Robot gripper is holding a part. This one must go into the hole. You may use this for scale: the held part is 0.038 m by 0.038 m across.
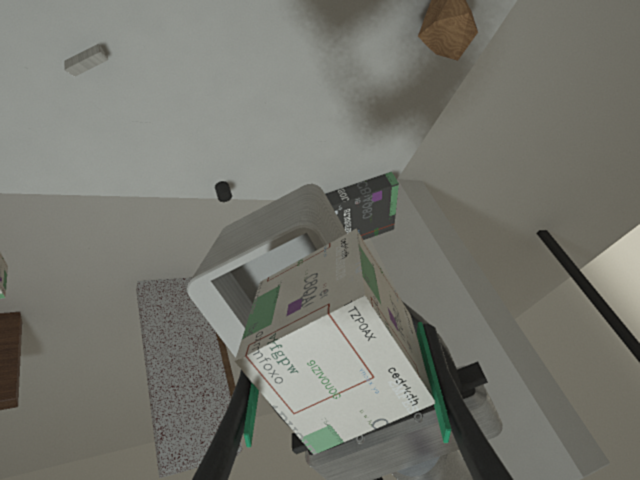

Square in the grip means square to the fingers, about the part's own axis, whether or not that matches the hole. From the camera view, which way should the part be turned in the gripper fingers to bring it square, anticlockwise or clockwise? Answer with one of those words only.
clockwise
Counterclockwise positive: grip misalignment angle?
+29°
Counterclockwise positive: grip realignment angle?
-29°
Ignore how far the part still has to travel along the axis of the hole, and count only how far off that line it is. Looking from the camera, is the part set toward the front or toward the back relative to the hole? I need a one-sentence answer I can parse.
It is set toward the front.
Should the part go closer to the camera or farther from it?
Farther
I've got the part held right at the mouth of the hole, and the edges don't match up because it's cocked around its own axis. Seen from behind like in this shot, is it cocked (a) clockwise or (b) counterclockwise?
b
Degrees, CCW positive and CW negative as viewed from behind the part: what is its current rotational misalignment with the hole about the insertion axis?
3°
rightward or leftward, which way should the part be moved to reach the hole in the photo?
leftward
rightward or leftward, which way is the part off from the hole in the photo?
rightward
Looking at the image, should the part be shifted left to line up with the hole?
Yes
